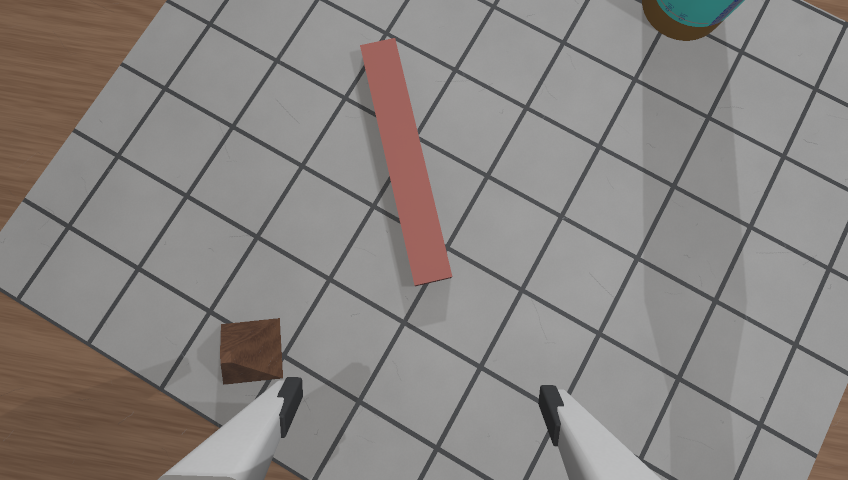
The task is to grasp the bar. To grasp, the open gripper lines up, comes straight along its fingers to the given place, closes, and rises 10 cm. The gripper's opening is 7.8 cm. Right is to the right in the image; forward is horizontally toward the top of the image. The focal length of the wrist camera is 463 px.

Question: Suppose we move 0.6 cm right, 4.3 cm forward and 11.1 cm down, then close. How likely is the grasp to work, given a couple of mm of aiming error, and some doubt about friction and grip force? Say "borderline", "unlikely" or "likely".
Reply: borderline

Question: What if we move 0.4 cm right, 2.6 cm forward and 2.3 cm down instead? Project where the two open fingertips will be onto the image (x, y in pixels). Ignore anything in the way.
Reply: (330, 307) and (531, 314)

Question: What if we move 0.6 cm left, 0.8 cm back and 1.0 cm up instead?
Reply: (274, 417) and (528, 425)
